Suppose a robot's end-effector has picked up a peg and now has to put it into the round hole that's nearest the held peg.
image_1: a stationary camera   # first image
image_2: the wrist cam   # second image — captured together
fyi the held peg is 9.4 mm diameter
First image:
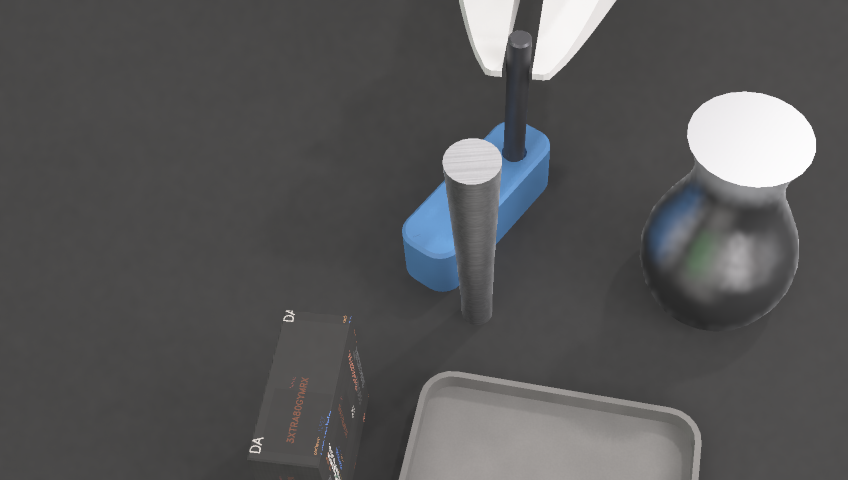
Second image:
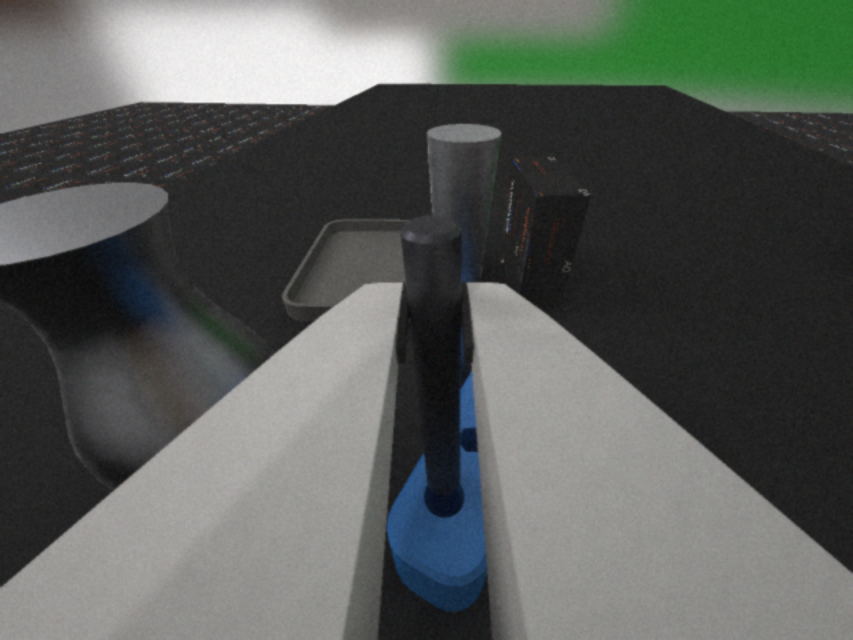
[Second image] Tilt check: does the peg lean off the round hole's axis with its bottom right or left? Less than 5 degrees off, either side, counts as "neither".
neither
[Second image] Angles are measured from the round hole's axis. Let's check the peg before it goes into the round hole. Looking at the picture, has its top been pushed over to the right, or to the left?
Left
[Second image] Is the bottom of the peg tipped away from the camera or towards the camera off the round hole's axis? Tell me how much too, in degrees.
3 degrees towards
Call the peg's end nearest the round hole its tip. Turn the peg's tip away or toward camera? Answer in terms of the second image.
away
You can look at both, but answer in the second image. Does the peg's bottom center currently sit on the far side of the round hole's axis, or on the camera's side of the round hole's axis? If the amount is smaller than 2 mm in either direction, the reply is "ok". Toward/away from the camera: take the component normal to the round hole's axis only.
Far side
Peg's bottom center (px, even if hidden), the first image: x=513, y=154
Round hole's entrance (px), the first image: x=514, y=152
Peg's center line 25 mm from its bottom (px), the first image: x=515, y=119
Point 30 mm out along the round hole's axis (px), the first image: x=515, y=107
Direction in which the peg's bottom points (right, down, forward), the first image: [0.04, 0.53, 0.85]
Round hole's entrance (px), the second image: x=444, y=496
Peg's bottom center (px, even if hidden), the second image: x=443, y=480
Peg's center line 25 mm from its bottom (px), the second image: x=440, y=426
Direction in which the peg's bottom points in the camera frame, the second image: [0.04, 0.79, 0.61]
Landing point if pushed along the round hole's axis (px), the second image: x=443, y=483
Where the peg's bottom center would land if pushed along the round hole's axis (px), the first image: x=513, y=158
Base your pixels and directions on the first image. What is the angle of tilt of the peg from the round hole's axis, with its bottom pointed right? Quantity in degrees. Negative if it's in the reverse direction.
-1
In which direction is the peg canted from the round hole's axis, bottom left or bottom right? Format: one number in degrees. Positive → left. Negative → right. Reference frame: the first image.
+1
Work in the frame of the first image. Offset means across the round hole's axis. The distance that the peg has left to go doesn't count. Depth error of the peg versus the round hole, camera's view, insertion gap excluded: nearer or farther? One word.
nearer
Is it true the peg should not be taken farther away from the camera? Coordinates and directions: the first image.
No
